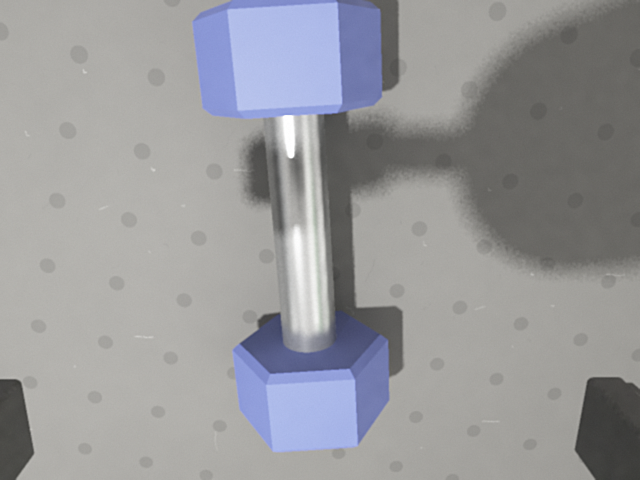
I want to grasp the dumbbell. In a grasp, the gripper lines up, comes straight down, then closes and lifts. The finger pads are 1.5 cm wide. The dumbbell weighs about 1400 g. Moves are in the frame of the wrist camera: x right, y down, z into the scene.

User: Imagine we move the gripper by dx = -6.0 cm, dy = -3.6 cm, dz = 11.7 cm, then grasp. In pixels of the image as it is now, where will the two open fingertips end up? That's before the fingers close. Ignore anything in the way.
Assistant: (39, 238) and (301, 238)

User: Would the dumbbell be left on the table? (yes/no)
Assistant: yes

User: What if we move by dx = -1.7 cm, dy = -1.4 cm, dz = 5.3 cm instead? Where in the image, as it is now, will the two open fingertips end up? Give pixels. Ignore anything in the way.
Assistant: (69, 308) and (436, 308)

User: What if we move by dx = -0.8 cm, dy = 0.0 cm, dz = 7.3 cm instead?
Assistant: (126, 344) and (451, 343)

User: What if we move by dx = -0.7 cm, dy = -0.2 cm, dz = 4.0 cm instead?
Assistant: (84, 359) and (484, 358)
